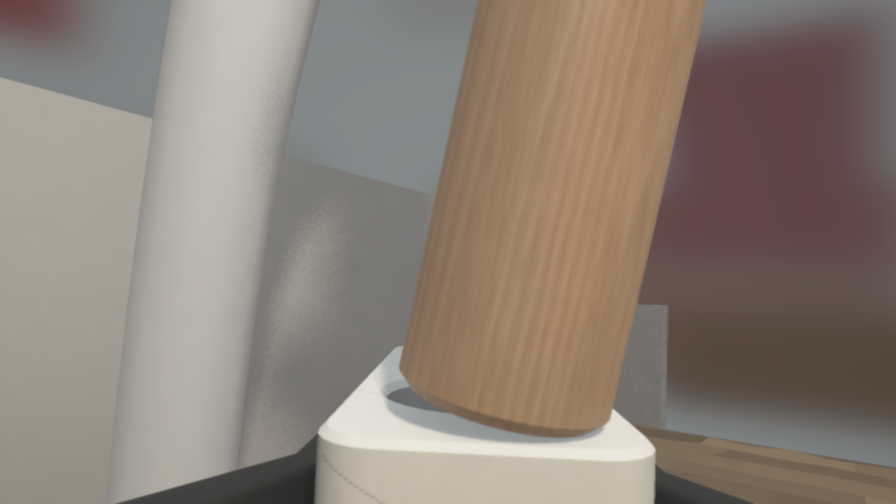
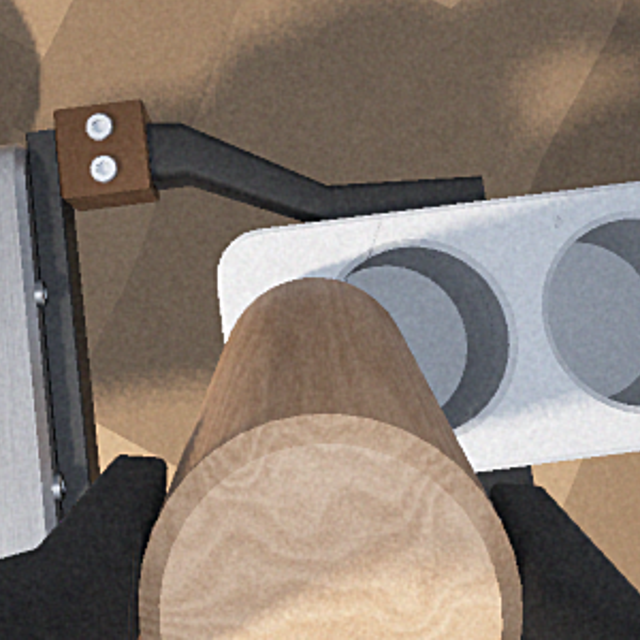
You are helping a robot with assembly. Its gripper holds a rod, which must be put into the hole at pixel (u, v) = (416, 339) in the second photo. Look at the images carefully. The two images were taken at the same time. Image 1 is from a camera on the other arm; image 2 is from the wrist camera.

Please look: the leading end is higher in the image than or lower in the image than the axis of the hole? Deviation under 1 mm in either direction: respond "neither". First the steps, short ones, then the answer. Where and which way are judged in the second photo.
Leading end at (315, 368), hole at (416, 339)
Gap along the axis ≈ 2.7 mm
Pushed straight in, it lands at (314, 368)
Its miss has a component of 28.9 px down in the image
Scale that way ≈ 5.83 px/mm
Offset = 28.9 / 5.83 = 5.0 mm
Final answer: lower

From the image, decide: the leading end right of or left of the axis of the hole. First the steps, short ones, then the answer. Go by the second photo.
Leading end at (315, 368), hole at (416, 339)
Gap along the axis ≈ 2.7 mm
Pushed straight in, it lands at (314, 368)
Its miss has a component of 103.0 px left
Scale that way ≈ 5.72 px/mm
Offset = 103.0 / 5.72 = 18.0 mm
Final answer: left

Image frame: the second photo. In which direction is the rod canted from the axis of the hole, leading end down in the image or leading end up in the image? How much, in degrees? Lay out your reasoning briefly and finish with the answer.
Leading end at (315, 368)
50 mm back along its center line: (319, 436)
If it were straight, that would be at (338, 367)
The difference has a component of 69.1 px down in the image
At about 7.76 px/mm, that's 69.1 / 7.76 = 8.9 mm
Its back end leans asin(8.9 / 50) = 10° that way, so its leading end points up in the image
Final answer: up, 10 deg

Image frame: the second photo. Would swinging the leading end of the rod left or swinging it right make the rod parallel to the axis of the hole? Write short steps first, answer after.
Leading end at (315, 368)
50 mm back along its center line: (319, 436)
If it were straight, that would be at (338, 367)
The difference has a component of 20.1 px left
At about 7.56 px/mm, that's 20.1 / 7.56 = 2.7 mm
Its back end leans asin(2.7 / 50) = 3° that way, so its leading end points right
Final answer: left
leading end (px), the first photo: (500, 399)
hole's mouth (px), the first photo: (477, 392)
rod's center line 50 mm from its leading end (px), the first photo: (573, 70)
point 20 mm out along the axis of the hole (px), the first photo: (482, 283)
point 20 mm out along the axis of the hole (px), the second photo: (434, 336)
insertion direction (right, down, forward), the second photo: [0.00, 0.21, 0.98]
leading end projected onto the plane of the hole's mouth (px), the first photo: (499, 418)

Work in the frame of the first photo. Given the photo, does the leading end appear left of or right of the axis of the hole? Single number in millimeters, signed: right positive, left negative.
3.7

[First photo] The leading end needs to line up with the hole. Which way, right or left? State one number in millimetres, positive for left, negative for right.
3.7
